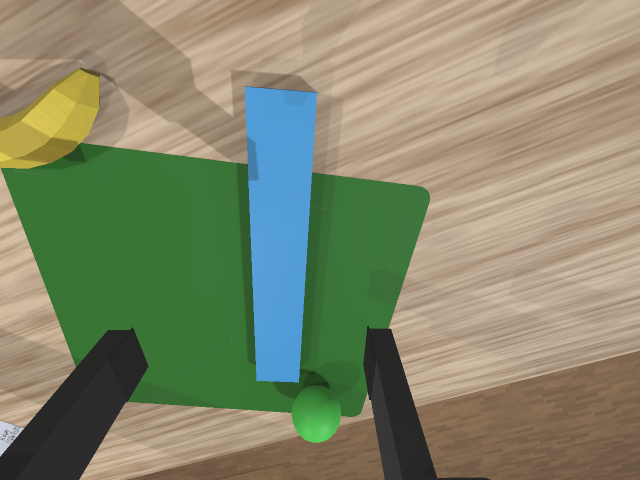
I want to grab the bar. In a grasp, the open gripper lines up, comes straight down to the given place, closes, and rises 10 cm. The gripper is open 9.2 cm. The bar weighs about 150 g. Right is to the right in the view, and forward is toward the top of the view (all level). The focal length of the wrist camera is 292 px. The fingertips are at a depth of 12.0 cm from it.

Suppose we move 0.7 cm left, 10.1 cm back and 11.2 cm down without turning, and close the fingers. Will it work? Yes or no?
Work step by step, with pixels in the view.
Open fingertips: [230, 329] and [331, 329]
Their height above the table: 0.5 cm
Way in: clear.
The fingers overlap it by 1.1 cm from their tips.
Width at the pads: 4.2 cm
Once gripped, the pads press on it head-on.
Weight: about 150 g
Center of mass: [280, 268], 6.9 cm horizontally from the middle of where it's gripped
The pads can hold that.
Answer: Yes
